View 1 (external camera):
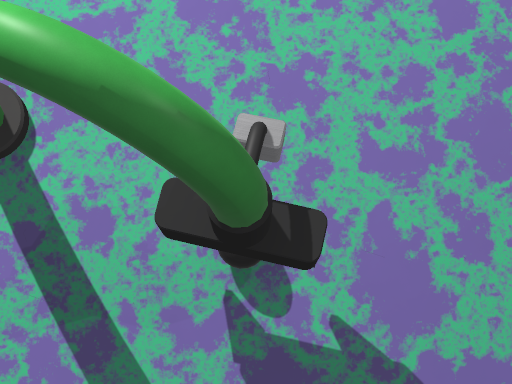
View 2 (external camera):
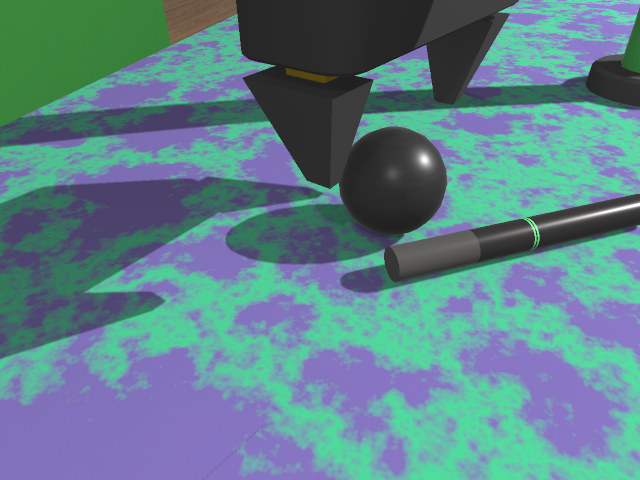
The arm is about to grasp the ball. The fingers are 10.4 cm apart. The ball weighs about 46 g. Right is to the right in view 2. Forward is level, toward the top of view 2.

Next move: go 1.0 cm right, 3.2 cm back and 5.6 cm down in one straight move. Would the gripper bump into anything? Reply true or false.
true
